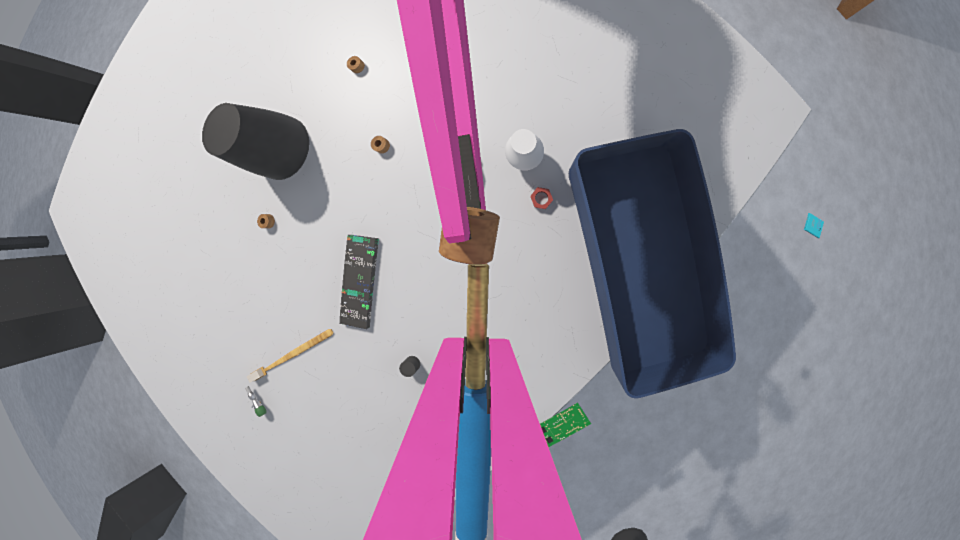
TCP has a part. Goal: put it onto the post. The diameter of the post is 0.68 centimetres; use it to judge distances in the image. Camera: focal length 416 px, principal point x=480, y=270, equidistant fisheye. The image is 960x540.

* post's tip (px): x=478, y=264
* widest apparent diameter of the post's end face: 19 px
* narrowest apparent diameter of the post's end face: 4 px
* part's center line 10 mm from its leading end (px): x=470, y=223
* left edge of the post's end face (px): x=469, y=263
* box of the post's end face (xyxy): [469, 262, 488, 265]
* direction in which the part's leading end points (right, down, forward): [-0.15, 0.93, 0.32]
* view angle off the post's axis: 79°
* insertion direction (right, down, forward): [-0.03, 0.98, 0.20]
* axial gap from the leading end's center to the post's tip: 3 mm
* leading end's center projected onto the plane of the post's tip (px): x=465, y=265
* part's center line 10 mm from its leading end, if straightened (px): x=466, y=222
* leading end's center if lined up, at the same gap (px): x=478, y=254
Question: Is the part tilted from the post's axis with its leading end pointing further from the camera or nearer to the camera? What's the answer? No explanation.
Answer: further
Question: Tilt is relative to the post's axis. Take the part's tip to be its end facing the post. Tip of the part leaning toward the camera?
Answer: No
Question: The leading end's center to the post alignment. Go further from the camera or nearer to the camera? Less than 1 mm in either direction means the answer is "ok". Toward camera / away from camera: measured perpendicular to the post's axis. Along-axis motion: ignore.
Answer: further
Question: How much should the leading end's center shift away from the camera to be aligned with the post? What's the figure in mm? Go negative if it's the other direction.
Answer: 3
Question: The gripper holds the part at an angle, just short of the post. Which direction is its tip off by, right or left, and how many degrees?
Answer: Left, 7 degrees
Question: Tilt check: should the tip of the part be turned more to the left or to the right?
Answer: right
